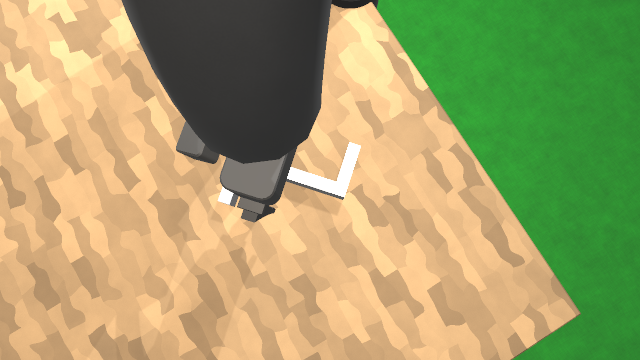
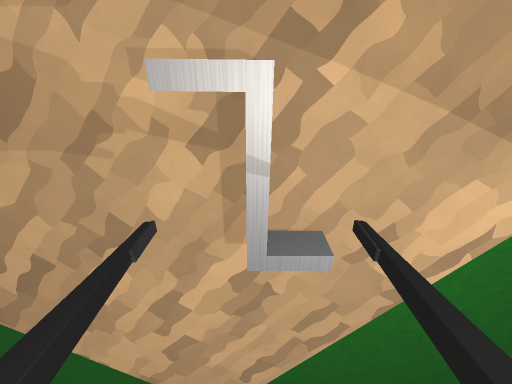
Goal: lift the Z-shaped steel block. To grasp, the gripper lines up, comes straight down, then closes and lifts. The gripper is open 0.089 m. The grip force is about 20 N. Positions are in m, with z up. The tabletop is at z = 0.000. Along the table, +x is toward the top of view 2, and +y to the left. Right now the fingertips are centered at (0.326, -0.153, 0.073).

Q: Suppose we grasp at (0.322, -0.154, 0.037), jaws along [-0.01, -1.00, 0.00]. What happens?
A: The fingers miss it, and close on air.
